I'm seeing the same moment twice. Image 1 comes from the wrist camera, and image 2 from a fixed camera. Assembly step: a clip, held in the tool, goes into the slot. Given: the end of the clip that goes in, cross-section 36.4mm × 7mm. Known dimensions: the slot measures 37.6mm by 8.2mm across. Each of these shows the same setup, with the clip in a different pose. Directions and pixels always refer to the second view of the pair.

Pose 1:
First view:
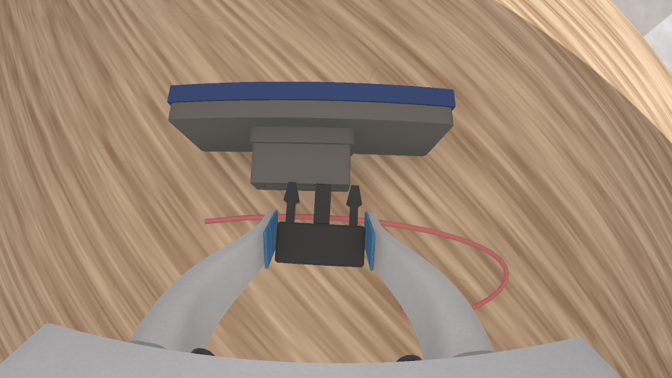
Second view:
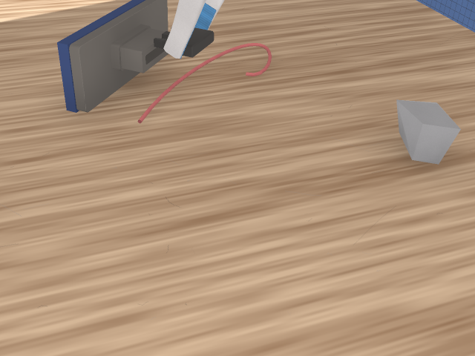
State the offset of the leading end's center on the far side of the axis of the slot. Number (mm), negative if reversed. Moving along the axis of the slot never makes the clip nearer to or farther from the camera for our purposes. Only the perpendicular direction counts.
+6.3
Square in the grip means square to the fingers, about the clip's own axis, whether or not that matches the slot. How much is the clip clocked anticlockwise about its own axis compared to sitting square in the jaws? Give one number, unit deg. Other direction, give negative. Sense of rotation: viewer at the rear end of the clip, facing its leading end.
0.0
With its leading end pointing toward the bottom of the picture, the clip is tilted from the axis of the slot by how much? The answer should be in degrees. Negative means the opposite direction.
+0.2
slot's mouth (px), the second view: x=156, y=52
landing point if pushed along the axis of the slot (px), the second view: x=163, y=36
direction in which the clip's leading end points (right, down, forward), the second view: [-0.92, -0.25, 0.32]

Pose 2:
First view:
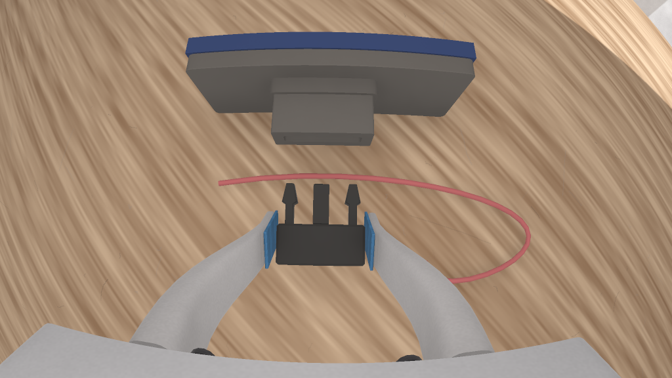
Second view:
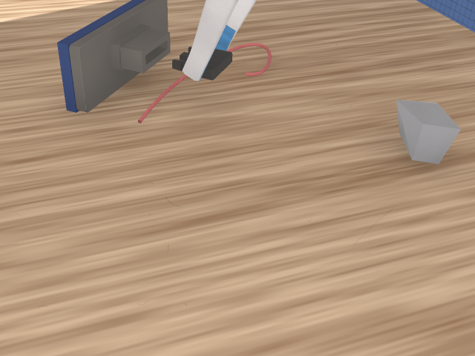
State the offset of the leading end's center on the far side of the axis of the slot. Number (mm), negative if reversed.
0.0
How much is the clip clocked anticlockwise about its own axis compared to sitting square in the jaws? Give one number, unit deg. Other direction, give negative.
0.0
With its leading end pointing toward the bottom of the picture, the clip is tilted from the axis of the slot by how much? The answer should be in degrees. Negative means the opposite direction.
0.0
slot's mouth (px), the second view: x=156, y=52
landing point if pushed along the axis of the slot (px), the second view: x=156, y=52
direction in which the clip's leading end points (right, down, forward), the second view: [-0.93, -0.25, 0.28]

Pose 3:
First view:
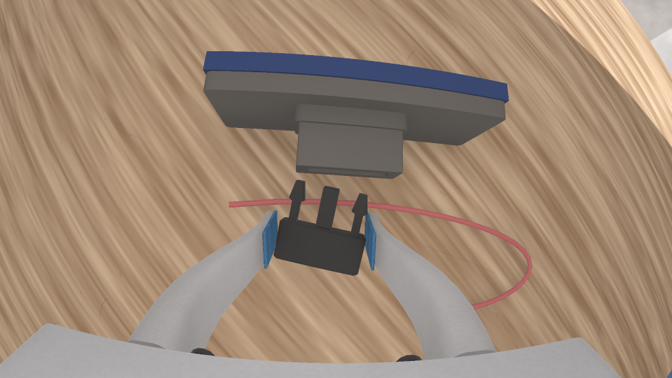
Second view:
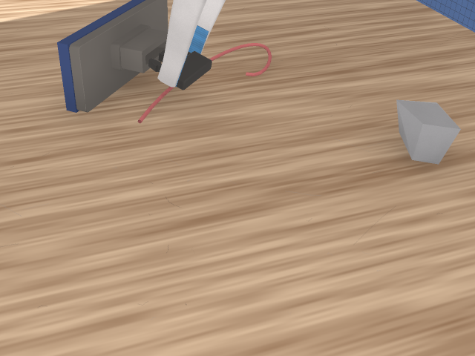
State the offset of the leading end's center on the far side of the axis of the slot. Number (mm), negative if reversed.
-7.4
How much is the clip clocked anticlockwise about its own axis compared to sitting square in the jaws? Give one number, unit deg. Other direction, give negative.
+3.8
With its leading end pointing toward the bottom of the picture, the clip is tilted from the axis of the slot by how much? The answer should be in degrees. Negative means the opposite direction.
-15.6
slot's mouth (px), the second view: x=156, y=52
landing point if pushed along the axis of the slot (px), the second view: x=152, y=52
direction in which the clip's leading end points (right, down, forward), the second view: [-0.83, -0.50, 0.25]

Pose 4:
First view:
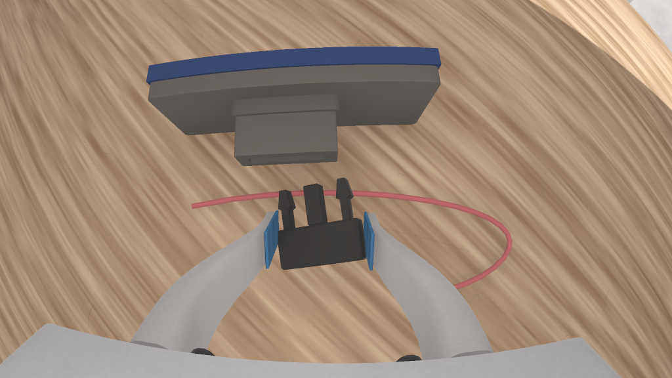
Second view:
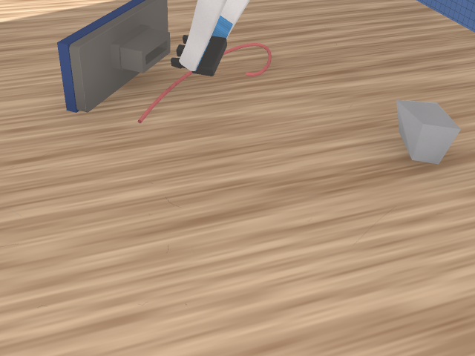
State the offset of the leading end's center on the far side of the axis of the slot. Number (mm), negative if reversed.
+10.8
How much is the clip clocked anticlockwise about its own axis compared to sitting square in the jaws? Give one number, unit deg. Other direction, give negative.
+18.7
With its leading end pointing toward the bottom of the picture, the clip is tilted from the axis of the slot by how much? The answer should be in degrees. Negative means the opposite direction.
+2.5
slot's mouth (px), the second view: x=156, y=52
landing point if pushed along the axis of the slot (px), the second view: x=163, y=47
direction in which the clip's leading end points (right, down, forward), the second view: [-0.96, -0.19, 0.21]

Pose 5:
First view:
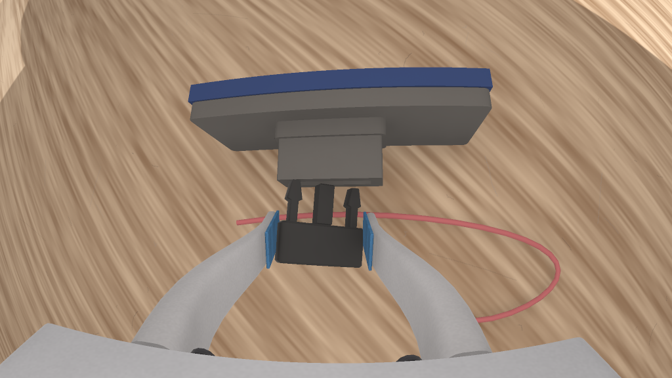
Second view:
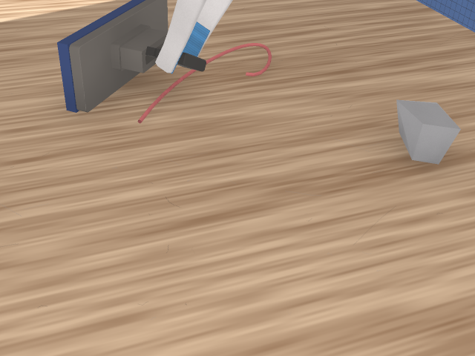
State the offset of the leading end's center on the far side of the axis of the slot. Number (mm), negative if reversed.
-2.8
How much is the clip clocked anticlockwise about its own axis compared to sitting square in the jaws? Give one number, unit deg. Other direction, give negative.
-20.7
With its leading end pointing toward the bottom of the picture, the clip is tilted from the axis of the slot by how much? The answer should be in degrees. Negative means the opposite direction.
-1.1
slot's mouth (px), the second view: x=156, y=52
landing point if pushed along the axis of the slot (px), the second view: x=155, y=53
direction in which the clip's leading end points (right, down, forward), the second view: [-0.90, -0.27, 0.33]

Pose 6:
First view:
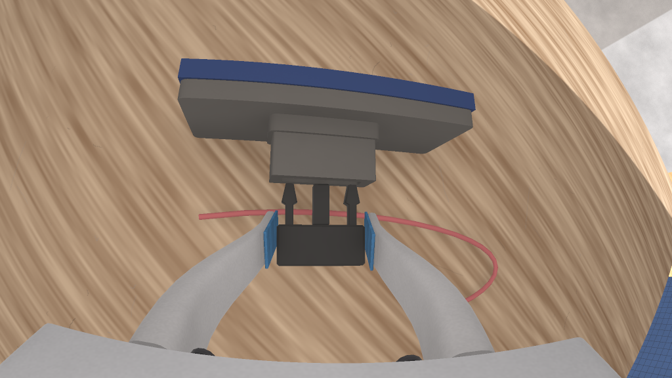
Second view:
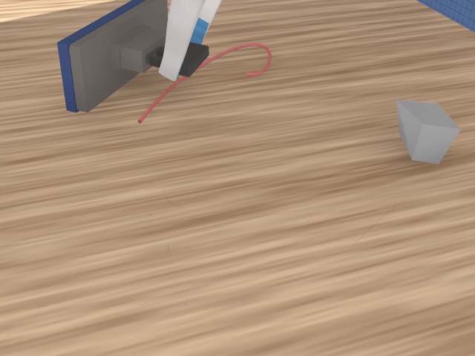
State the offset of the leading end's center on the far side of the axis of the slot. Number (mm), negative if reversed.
-0.5
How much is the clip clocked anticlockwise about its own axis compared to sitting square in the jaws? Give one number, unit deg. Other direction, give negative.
-7.5
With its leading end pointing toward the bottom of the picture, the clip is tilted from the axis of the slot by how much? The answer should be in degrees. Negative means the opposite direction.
-0.4
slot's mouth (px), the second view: x=156, y=52
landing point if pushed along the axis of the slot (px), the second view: x=156, y=52
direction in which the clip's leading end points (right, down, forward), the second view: [-0.93, -0.25, 0.27]
